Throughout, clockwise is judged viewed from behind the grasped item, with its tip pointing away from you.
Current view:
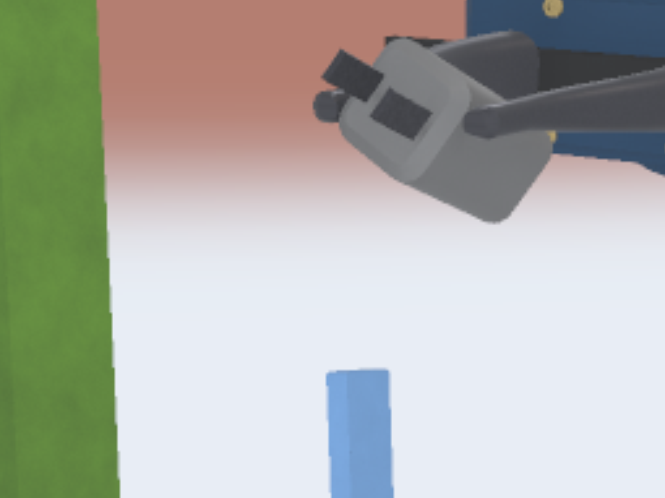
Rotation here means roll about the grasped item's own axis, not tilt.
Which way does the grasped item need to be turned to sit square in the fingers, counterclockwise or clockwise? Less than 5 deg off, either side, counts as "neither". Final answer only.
Clockwise
